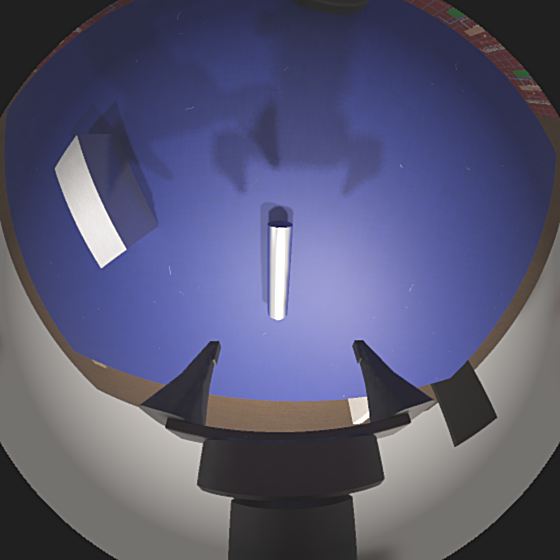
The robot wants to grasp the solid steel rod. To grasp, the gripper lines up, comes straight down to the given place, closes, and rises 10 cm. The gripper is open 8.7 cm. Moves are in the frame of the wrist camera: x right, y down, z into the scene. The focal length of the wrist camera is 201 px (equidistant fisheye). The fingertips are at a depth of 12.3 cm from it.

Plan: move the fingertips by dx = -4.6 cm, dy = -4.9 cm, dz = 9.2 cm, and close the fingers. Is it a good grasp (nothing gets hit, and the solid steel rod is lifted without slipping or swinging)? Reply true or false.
false

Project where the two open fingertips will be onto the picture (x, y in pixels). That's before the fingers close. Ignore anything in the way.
[204, 273] and [282, 272]

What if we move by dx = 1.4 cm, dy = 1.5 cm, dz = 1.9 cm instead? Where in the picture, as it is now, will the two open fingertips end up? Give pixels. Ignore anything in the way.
[247, 355] and [360, 351]

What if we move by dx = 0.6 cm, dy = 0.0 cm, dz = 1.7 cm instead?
[235, 337] and [353, 335]
